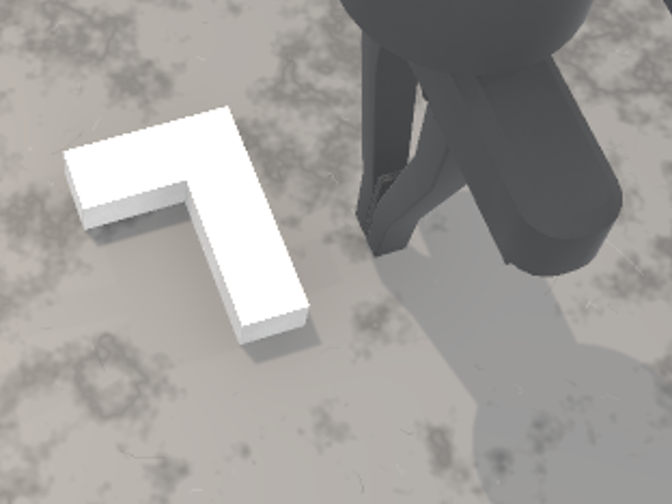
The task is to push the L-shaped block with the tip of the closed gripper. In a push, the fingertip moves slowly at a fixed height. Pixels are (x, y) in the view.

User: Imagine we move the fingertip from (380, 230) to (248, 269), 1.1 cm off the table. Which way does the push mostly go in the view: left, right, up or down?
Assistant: left

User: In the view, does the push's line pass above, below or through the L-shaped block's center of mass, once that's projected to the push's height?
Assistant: Below it

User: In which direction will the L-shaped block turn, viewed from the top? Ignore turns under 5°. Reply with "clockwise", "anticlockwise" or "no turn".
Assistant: clockwise
